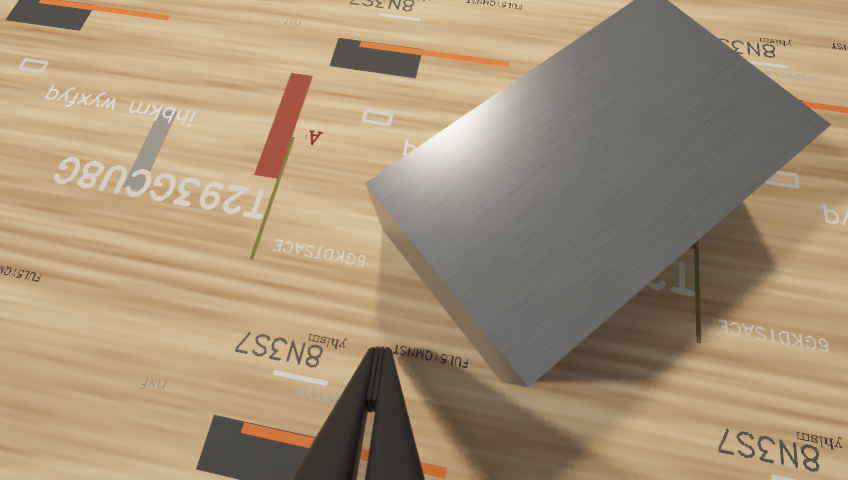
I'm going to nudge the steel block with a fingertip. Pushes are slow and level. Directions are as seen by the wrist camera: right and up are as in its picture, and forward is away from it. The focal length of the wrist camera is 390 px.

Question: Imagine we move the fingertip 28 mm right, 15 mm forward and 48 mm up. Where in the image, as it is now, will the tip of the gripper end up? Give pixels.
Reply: (467, 200)

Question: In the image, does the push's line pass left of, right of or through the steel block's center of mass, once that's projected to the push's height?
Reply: Left of it

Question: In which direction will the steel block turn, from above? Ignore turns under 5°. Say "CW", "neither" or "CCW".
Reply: CW
